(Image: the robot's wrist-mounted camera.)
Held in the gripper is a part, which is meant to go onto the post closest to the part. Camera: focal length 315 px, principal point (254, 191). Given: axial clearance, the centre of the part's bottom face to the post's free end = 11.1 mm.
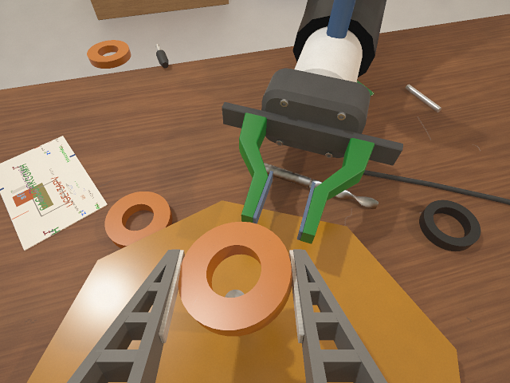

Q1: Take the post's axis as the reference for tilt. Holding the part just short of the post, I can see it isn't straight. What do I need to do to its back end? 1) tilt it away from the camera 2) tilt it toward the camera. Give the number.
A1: 2
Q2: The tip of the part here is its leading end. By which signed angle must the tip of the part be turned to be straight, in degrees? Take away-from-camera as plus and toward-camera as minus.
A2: +4°
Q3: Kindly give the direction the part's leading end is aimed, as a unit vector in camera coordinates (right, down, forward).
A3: [0.16, 0.62, 0.77]
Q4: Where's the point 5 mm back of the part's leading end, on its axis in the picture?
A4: (235, 272)
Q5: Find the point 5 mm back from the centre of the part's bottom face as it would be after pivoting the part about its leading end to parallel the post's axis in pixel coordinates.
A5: (237, 273)
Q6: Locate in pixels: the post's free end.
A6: (235, 300)
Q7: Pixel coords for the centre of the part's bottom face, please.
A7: (237, 278)
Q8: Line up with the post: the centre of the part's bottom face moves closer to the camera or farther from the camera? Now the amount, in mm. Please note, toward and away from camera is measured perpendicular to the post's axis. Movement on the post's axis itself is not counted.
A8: Closer, 4 mm
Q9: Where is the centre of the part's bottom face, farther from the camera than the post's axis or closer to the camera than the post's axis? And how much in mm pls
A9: Farther, 4 mm
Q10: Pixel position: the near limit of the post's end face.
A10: (236, 311)
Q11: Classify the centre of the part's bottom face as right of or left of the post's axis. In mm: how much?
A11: Right, 2 mm
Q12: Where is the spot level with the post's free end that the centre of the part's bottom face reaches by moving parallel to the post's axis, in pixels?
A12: (239, 288)
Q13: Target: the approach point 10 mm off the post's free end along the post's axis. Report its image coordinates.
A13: (233, 291)
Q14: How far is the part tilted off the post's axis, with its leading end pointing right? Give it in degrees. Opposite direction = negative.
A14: 9
